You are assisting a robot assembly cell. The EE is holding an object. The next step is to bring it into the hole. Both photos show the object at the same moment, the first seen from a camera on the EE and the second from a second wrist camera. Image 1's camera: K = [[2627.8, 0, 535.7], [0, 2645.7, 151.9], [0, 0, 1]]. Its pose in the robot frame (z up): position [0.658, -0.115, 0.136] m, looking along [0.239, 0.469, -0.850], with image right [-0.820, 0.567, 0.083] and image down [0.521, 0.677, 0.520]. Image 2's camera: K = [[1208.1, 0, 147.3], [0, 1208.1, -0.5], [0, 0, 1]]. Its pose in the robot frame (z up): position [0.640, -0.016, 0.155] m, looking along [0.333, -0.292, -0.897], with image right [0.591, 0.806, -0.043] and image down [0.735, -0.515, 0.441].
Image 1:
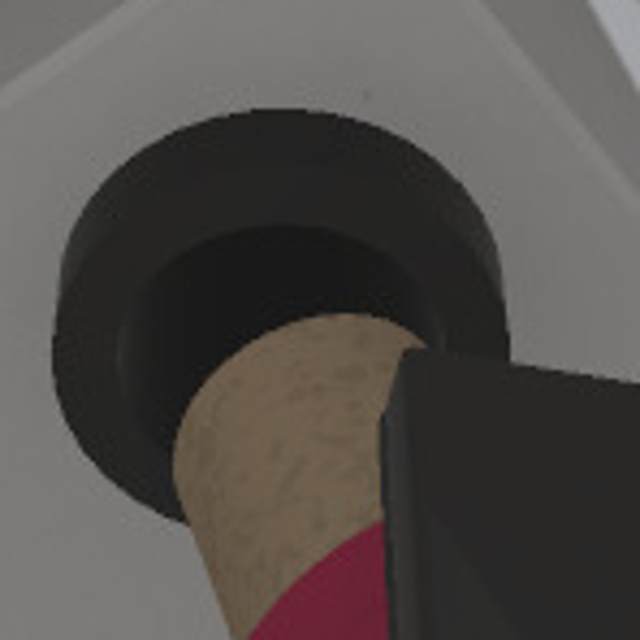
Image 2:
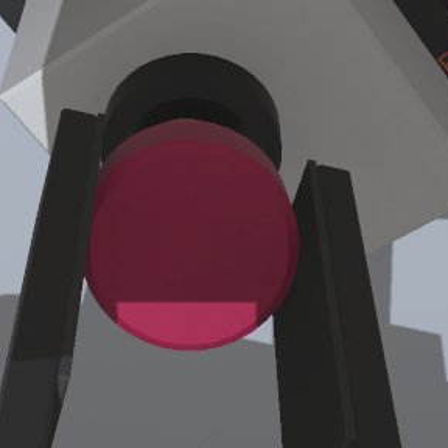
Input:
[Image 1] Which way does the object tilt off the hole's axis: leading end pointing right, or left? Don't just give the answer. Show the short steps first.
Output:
Leading end at [312, 435]
10 mm back along its center line: [397, 585]
If it were straight, that would be at [315, 593]
The difference has a component of 83.0 px right
At about 25.53 px/mm, that's 83.0 / 25.53 = 3.3 mm
Its back end leans asin(3.3 / 10) = 19° that way, so its leading end points left
So: left
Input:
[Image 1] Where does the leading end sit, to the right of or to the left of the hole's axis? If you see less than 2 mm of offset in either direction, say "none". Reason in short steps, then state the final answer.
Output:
Leading end at [312, 435], hole at [282, 362]
Gap along the axis ≈ 6.0 mm
Pushed straight in, it lands at [310, 352]
Its miss has a component of 28.4 px right
Scale that way ≈ 22.67 px/mm
Offset = 28.4 / 22.67 = 1.3 mm
So: none
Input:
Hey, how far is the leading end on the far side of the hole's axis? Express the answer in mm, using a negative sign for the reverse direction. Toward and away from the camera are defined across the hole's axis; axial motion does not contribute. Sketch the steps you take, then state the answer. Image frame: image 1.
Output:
Image 1: leading end at [312, 435], hole at [282, 362]
Image 2: leading end at [185, 174], hole at [190, 153]
Let g be the gap along the axis, d the offset away from image 1's camera, and s the offset to the right in image 1
s ≈ 1.3 mm
In image 1 it looks 3.1 mm out along the axis: 0.59 g + 0.81 d - 0.01 s = 3.1
In image 2 it looks -0.5 mm across the axis (right is positive): 1.0 d + 0.01 s = -0.5
Solving: g = 6.0 mm, d = -0.5 mm
So: -0.5
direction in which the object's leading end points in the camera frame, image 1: [-0.40, -0.50, 0.76]
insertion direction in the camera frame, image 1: [-0.08, -0.52, 0.85]
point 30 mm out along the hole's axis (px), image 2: [187, 340]
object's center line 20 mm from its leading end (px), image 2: [188, 234]
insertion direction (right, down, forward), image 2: [0.04, -0.44, 0.90]
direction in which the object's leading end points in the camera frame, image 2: [0.02, -0.13, 0.99]
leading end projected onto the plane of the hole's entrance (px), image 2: [186, 144]
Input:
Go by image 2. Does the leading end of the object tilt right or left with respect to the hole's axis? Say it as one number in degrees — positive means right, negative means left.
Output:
-1
